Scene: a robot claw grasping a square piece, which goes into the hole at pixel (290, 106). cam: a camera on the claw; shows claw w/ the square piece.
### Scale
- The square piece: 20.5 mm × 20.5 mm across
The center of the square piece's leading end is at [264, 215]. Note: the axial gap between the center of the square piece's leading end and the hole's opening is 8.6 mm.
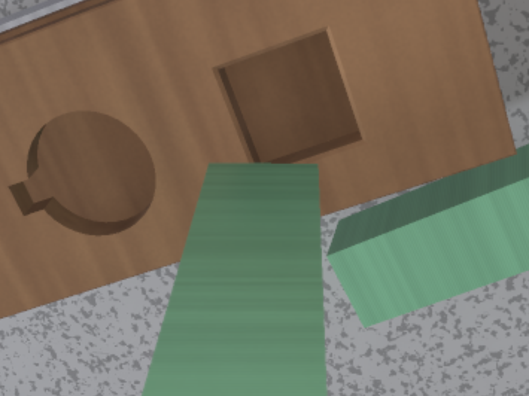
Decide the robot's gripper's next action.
Tilt the square piece's tail end 2 degrees left, pivoting on its tip. Turn it 20 degrees counterclockwise, as seen from its tail end. Move the square piece 0.7 mm right and 19.4 mm to the near side. Then slide it straight in.
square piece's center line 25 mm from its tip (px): [258, 266]
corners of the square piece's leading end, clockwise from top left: [208, 163], [318, 163], [317, 264], [213, 264]
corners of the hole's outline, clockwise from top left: [217, 70], [326, 31], [362, 140], [258, 175]
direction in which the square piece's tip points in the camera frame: [0.01, -0.48, 0.88]
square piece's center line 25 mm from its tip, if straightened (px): [252, 268]
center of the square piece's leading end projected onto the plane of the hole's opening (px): [267, 199]
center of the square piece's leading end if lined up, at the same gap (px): [288, 118]
